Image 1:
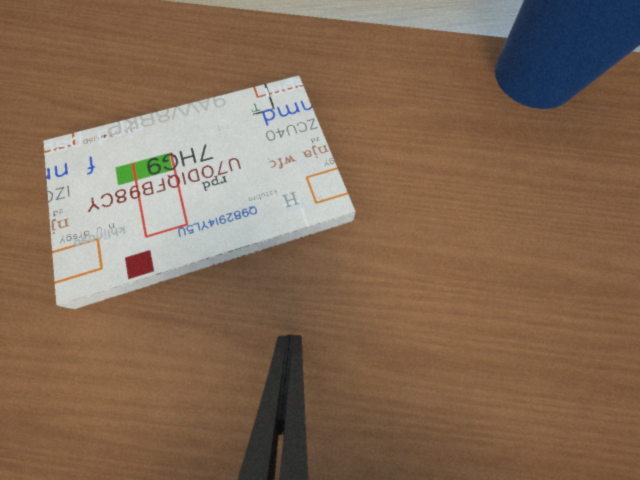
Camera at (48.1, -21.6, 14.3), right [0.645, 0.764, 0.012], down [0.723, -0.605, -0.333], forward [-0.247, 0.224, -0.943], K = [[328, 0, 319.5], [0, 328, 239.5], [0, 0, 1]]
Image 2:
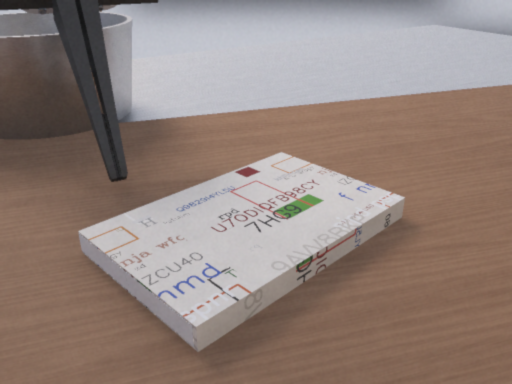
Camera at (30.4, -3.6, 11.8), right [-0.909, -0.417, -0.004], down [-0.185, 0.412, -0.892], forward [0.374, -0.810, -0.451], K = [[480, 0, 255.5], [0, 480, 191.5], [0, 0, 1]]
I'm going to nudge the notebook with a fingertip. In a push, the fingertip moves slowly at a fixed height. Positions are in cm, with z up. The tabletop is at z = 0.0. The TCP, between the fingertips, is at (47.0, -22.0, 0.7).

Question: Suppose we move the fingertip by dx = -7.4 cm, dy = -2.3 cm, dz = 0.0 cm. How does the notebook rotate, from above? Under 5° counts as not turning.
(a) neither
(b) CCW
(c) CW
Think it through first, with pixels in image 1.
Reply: The push goes from (290, 340) to (144, 241).
In image 1, it goes mostly left.
The center of mass is at (198, 180).
The push's line passes below the center of mass.
Pushing left, below the center of mass, turns it clockwise.
Answer: c
